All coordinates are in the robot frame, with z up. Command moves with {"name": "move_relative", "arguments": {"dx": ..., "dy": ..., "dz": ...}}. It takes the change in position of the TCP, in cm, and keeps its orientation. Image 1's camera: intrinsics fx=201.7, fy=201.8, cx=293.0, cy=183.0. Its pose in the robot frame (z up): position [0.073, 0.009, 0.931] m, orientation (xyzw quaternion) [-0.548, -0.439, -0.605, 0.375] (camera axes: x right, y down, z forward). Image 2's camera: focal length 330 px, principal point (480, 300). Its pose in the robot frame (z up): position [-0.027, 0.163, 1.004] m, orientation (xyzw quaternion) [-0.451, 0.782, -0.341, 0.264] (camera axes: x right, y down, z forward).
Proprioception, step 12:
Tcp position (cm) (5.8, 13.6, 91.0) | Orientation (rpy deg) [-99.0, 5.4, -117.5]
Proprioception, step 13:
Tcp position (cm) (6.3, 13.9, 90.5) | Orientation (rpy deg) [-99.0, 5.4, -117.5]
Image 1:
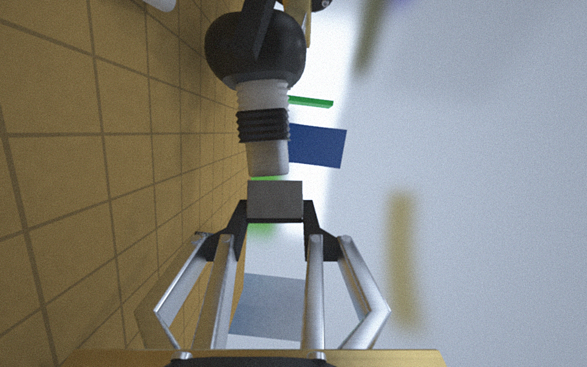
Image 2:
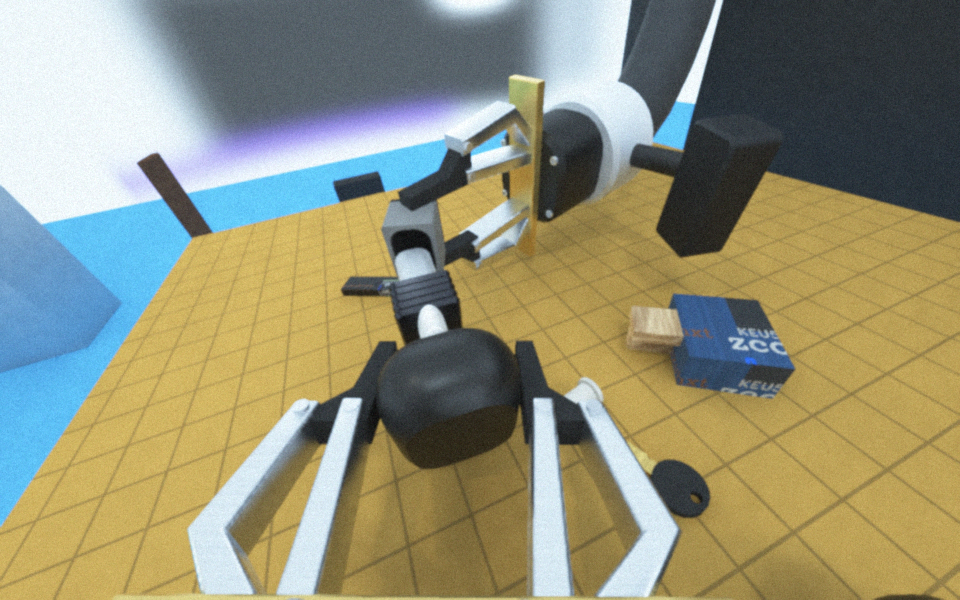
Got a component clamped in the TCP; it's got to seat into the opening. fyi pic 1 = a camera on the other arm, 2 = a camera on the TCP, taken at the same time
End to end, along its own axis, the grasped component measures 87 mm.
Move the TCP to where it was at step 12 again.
{"name": "move_relative", "arguments": {"dx": -0.5, "dy": -0.3, "dz": 0.5}}
